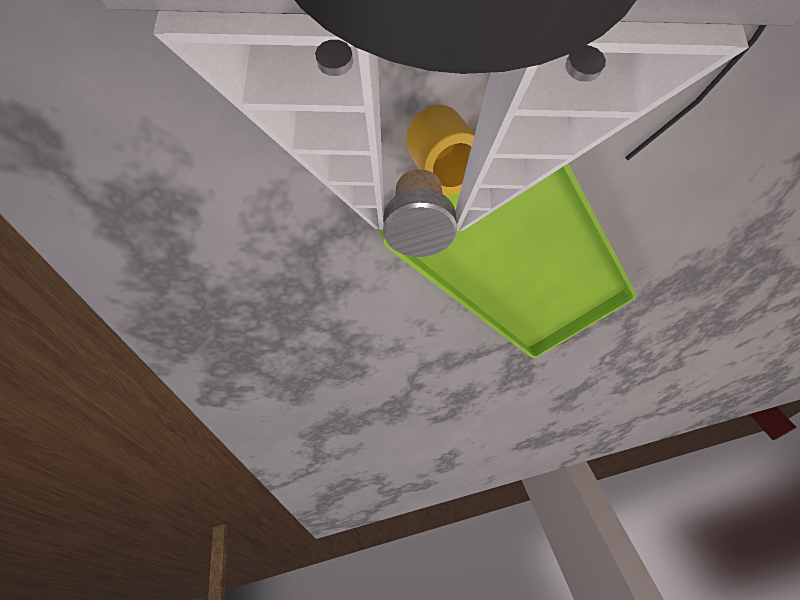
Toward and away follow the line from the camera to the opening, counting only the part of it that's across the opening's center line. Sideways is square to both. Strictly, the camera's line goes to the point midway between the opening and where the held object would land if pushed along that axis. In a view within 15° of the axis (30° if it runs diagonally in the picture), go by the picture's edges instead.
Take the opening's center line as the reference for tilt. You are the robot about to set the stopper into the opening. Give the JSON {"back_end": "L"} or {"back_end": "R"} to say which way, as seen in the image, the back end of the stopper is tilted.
{"back_end": "L"}
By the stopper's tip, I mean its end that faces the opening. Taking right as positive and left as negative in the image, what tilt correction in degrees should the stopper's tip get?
-16°
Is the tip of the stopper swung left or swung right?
It's swung right.
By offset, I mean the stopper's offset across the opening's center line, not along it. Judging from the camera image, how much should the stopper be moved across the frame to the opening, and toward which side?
17.0 mm toward the right
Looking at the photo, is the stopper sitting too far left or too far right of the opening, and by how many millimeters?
Too far left, 17.0 mm
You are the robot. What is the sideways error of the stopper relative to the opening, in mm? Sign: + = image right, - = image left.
-17.0 mm
